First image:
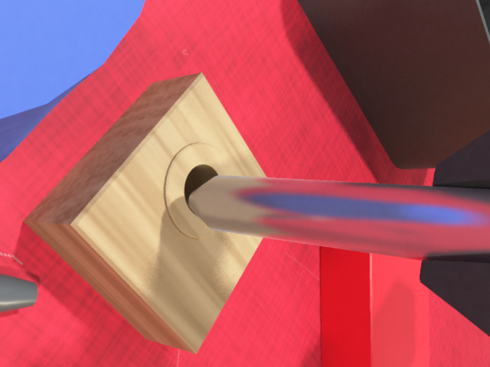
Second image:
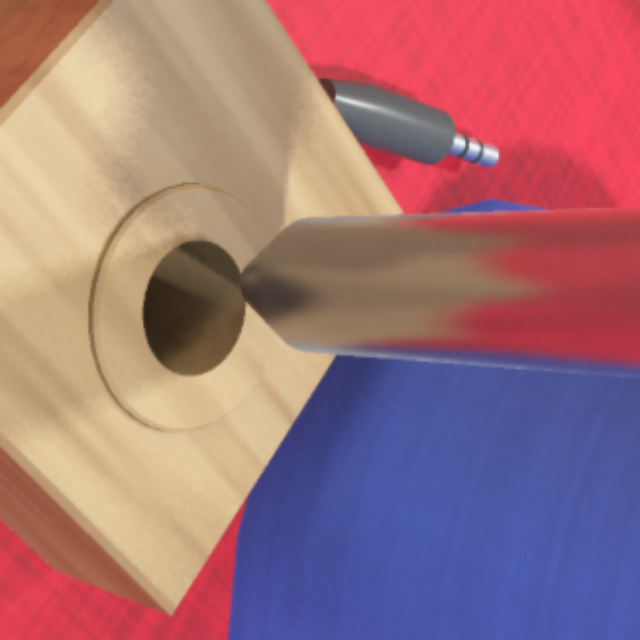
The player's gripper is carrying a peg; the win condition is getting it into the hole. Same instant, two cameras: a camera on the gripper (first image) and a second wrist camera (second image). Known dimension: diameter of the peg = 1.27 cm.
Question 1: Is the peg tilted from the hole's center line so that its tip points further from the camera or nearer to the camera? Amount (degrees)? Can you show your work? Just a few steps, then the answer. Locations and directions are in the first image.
Tip at (195, 200)
50 mm back along its center line: (400, 220)
If it were straight, that would be at (397, 204)
The difference has a component of 4.1 px further from the camera
At about 2.43 px/mm, that's 4.1 / 2.43 = 1.7 mm
Its tail end leans asin(1.7 / 50) = 2° that way, so its tip points nearer to the camera
Answer: Nearer, 2 deg
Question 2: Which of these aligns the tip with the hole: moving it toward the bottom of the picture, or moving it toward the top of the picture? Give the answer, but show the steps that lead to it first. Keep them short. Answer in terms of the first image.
Tip at (195, 200), hole at (203, 190)
Gap along the axis ≈ 2.9 mm
Pushed straight in, it lands at (187, 200)
Its miss has a component of 9.8 px toward the bottom of the picture
Scale that way ≈ 4.08 px/mm
Offset = 9.8 / 4.08 = 2.4 mm
Answer: Up
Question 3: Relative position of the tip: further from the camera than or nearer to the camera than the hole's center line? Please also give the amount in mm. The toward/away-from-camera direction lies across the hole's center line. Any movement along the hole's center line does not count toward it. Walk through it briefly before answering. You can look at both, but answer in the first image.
The first image: tip at (195, 200), hole at (203, 190)
The second image: tip at (258, 283), hole at (196, 308)
Let g be the gap along the axis, d the offset away from the first image's camera, and s the offset downward in the first image
s ≈ 2.4 mm
In the first image it looks -1.9 mm out along the axis: 0.7 g + 0.71 d - 0.01 s = -1.9
In the second image it looks 5.8 mm out along the axis: 0.66 g - 0.74 d - 0.11 s = 5.8
Solving: g = 3.0 mm, d = -5.6 mm
Answer: Nearer, 5.6 mm
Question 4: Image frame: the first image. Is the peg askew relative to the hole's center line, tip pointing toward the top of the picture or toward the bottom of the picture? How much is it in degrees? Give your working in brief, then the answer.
Tip at (195, 200)
50 mm back along its center line: (400, 220)
If it were straight, that would be at (397, 204)
The difference has a component of 16.8 px toward the bottom of the picture
At about 5.75 px/mm, that's 16.8 / 5.75 = 2.9 mm
Its tail end leans asin(2.9 / 50) = 3° that way, so its tip points toward the top of the picture
Answer: Up, 3 deg
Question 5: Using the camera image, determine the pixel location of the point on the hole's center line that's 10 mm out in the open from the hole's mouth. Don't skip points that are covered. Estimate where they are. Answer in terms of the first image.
(233, 190)
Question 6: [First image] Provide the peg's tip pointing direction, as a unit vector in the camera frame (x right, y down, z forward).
[-0.78, -0.05, 0.63]
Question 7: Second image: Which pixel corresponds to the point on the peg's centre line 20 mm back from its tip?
(410, 286)
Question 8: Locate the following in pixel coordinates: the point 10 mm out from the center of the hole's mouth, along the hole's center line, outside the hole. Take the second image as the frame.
(267, 317)
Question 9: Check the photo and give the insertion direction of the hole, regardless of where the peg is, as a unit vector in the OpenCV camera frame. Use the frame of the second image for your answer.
[-0.71, -0.01, 0.70]
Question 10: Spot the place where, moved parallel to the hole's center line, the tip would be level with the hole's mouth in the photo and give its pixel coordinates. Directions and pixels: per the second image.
(238, 281)
